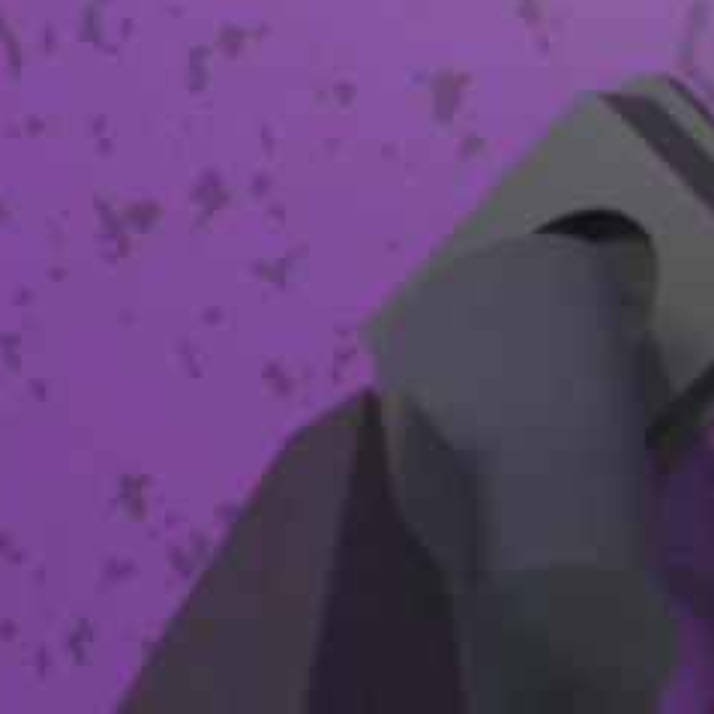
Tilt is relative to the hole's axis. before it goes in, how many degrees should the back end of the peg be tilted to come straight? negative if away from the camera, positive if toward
-16°

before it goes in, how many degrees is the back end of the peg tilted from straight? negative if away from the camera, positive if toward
+16°

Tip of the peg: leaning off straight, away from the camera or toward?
Away

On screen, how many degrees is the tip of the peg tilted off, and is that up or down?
26°, up

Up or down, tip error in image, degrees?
Up 26°

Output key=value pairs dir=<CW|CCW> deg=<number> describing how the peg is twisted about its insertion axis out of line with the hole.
dir=CW deg=14

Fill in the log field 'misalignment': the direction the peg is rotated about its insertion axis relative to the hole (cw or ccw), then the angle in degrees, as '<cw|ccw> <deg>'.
cw 14

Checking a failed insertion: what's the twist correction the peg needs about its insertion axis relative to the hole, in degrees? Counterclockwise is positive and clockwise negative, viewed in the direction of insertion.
14°
